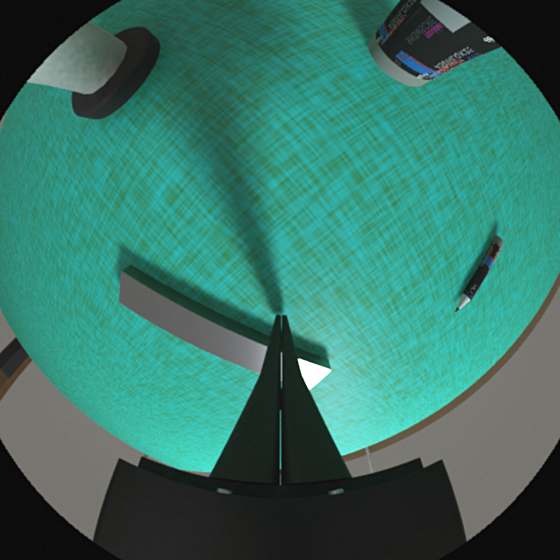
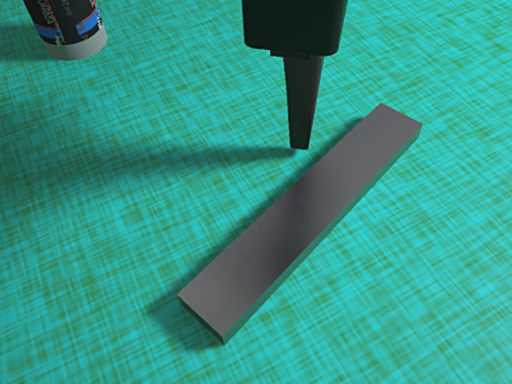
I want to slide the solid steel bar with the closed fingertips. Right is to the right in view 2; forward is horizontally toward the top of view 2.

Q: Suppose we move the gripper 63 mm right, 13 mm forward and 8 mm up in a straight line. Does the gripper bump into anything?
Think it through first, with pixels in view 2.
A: Path of the gripper's tip: [299, 145] to [393, 120]
Height above the table: 5 mm to 14 mm
After 25 mm, a finger hits the solid steel bar at [345, 136].
Answer: Yes
